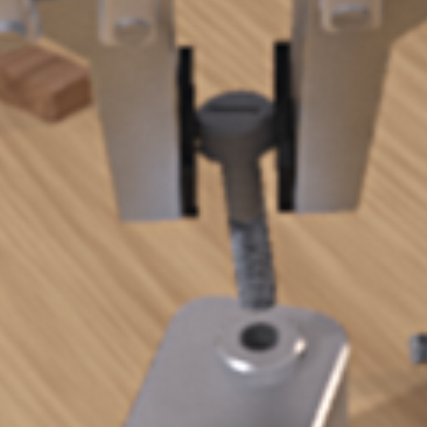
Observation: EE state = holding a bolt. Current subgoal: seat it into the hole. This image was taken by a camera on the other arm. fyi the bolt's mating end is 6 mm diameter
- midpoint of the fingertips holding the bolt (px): (235, 155)
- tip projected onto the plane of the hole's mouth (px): (260, 342)
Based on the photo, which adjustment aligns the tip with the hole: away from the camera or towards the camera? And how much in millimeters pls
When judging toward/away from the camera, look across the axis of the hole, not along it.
away, 1.2 mm
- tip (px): (258, 301)
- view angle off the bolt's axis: 54 degrees
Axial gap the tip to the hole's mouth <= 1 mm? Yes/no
no
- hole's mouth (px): (259, 337)
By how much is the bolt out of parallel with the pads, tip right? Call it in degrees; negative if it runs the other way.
6
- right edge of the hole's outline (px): (280, 336)
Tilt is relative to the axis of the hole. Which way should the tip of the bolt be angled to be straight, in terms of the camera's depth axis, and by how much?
Away from the camera, 9°
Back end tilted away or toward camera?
away
